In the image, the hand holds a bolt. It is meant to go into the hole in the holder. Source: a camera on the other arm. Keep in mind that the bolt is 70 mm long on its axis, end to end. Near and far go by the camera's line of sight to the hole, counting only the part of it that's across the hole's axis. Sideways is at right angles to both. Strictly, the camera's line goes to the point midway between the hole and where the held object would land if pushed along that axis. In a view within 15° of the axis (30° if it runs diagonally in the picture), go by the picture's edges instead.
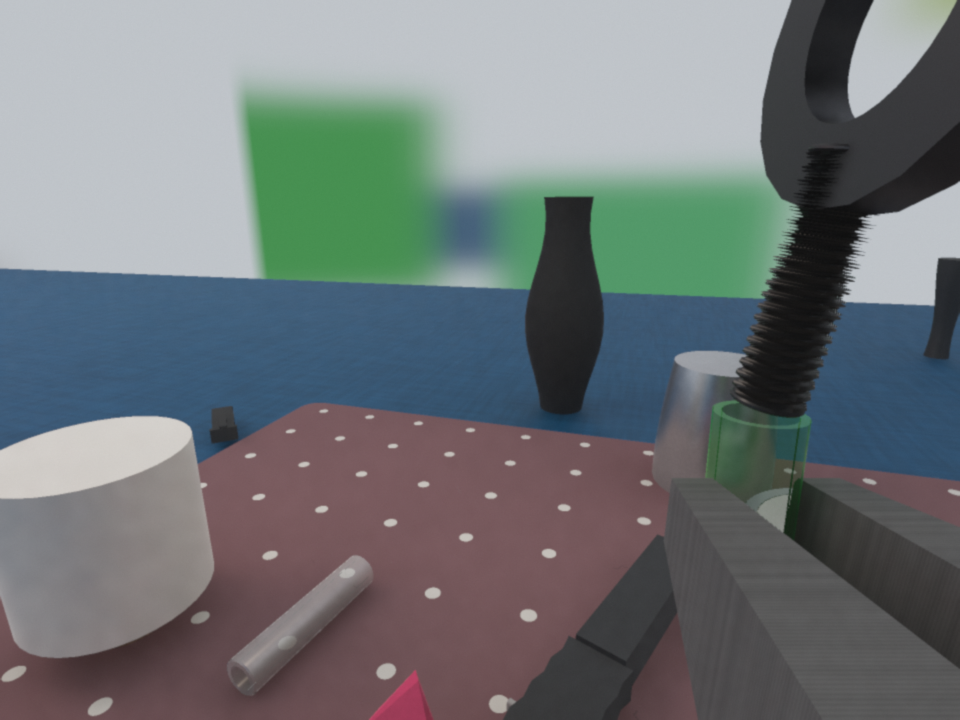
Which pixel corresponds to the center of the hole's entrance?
(760,413)
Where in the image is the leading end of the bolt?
(765,403)
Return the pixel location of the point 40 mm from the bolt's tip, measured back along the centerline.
(876,88)
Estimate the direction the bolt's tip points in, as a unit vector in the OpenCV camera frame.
[-0.14, 0.93, 0.33]
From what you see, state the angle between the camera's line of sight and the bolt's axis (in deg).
73°
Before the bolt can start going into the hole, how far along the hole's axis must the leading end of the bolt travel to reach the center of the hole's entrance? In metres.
0.003 m
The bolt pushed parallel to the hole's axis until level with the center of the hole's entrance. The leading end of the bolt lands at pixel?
(762,424)
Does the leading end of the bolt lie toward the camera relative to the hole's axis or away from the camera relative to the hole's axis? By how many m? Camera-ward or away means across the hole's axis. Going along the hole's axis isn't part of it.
Toward, 0.005 m
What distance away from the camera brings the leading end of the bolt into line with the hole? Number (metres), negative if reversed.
0.005
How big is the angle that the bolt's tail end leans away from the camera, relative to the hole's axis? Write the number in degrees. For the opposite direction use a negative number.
-1
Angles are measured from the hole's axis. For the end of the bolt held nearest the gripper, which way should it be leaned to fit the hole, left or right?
left
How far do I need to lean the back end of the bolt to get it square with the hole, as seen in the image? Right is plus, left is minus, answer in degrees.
-10°
